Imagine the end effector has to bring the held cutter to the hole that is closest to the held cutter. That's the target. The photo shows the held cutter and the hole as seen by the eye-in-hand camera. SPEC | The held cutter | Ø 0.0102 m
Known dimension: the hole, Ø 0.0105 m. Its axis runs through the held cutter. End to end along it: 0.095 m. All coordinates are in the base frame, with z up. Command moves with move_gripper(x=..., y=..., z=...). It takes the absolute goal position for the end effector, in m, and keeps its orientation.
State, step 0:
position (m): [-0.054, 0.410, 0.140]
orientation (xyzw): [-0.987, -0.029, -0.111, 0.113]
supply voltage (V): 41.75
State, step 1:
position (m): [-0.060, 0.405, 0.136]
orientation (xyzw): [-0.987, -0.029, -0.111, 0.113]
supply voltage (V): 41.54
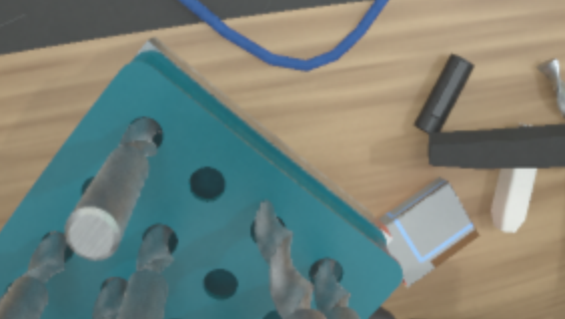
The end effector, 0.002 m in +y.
move_gripper(x=-0.060, y=0.407, z=0.136)
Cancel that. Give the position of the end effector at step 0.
[-0.054, 0.410, 0.140]
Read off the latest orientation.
[-0.987, -0.029, -0.111, 0.113]
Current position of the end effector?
[-0.060, 0.405, 0.136]
